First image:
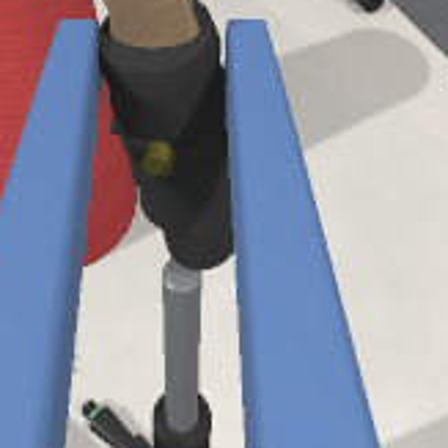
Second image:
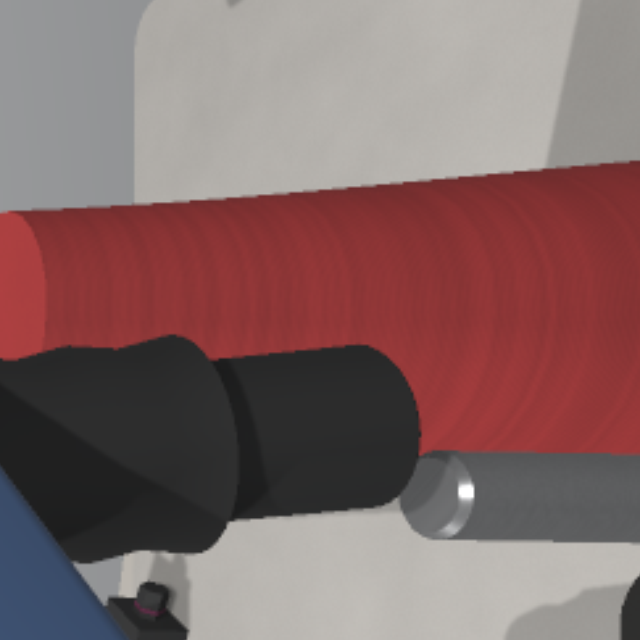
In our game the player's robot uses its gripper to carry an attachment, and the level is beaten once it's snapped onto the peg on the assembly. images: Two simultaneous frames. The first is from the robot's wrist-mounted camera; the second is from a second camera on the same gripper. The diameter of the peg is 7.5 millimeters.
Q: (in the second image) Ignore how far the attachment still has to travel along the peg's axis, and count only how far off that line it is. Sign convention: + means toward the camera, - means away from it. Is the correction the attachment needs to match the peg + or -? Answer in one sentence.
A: The correction is +.

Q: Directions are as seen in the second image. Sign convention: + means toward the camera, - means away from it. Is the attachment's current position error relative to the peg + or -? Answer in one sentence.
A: The error is -.

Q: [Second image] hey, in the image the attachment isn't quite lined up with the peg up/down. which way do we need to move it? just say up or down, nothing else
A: down

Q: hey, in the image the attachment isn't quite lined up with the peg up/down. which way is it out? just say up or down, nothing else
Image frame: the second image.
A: up

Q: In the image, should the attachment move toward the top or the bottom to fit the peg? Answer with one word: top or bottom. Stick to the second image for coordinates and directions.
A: bottom

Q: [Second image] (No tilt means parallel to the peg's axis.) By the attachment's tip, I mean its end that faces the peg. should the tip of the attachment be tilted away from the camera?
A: yes

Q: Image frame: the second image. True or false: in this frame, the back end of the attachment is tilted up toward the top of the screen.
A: False
